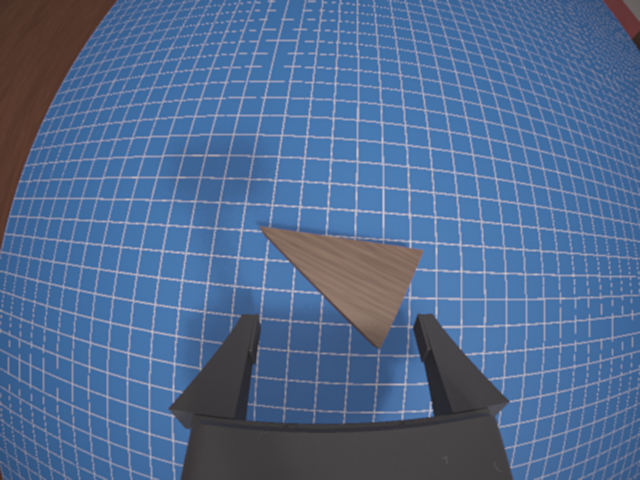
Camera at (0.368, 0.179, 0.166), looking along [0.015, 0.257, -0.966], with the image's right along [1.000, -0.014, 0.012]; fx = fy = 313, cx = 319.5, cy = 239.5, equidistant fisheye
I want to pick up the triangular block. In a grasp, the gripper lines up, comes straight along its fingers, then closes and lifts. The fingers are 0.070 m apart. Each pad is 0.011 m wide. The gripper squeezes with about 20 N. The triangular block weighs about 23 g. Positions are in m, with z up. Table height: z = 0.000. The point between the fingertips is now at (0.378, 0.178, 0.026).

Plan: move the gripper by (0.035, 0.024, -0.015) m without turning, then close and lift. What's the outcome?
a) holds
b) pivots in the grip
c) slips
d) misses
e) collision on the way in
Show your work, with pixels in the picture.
Open fingertips: (335, 272) and (463, 271)
Their height above the table: 0.012 m
Way in: a finger hits the triangular block at (333, 300).
Answer: e
